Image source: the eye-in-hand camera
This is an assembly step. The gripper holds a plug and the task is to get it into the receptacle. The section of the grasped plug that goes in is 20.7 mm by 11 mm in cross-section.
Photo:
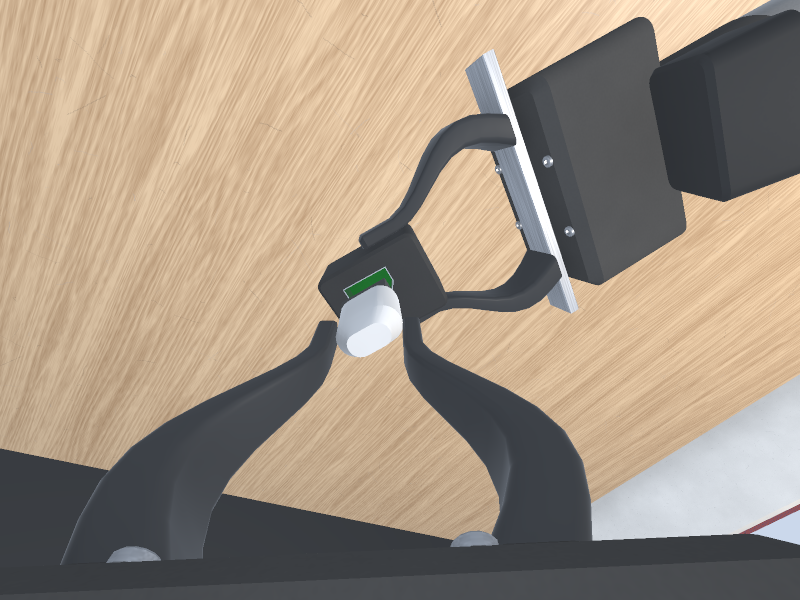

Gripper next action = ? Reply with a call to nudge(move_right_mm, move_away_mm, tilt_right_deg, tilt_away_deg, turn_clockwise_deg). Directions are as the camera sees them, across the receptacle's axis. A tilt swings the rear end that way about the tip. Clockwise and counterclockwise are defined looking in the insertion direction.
nudge(-0.1, 0.0, -2, 1, 1)
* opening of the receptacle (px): (370, 289)
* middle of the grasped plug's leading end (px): (370, 300)
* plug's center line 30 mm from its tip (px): (369, 334)
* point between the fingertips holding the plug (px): (370, 327)
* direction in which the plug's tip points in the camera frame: [-0.07, -0.38, 0.92]
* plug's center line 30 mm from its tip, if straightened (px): (366, 335)
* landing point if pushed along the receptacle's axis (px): (371, 289)
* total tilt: 2 deg
